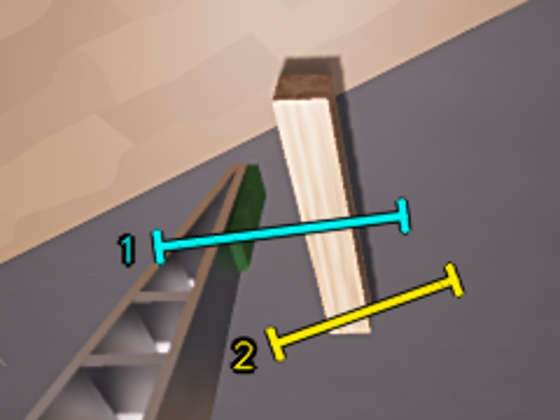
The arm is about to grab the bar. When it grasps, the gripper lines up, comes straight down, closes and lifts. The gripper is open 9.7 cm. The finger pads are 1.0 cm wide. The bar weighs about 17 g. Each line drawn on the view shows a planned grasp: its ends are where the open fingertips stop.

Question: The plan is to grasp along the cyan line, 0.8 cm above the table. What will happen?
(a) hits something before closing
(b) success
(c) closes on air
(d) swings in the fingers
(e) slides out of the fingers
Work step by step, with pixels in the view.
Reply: Open fingertips: (158, 247) and (403, 215)
Way in: clear.
The fingers overlap it by 0.4 cm from their tips.
Width at the pads: 1.6 cm
Once gripped, the pads press on it head-on.
Weight: about 17 g
Center of mass: (331, 222), 0.1 cm horizontally from the middle of where it's gripped
The pads can hold that.
Answer: b
